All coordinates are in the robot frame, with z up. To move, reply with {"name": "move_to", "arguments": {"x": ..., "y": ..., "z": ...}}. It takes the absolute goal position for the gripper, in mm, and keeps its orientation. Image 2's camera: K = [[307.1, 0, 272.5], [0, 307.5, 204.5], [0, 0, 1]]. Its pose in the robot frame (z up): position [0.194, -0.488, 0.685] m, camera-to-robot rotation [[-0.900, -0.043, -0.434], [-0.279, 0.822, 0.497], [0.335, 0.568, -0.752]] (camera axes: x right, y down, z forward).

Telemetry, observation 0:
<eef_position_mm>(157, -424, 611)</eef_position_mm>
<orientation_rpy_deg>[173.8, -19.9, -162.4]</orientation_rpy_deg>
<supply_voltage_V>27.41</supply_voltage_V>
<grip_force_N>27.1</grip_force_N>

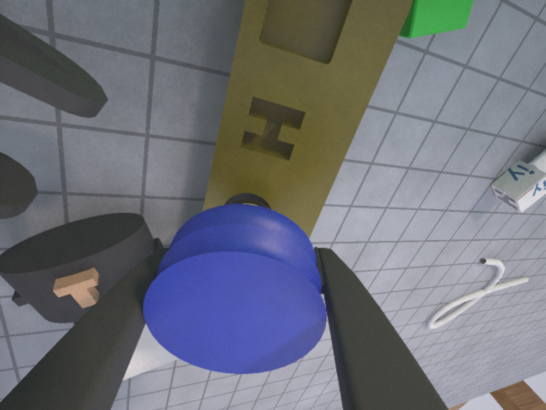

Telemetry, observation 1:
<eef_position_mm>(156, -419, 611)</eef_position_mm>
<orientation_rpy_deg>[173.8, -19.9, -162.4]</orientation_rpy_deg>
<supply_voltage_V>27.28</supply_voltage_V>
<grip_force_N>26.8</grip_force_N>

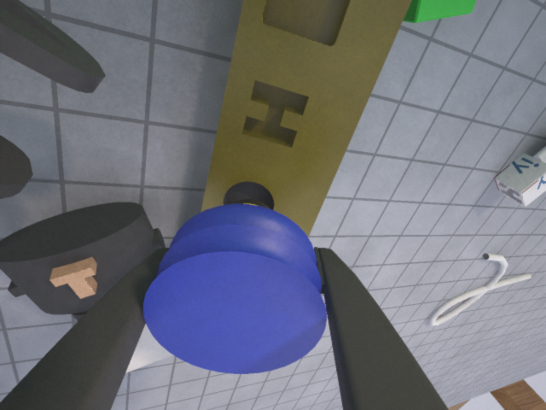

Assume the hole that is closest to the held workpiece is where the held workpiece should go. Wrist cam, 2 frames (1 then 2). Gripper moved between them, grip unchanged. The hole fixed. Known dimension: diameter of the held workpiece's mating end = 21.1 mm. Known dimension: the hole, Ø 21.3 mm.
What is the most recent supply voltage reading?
27.28 V
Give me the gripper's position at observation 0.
(157, -424, 611)
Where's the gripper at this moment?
(156, -419, 611)
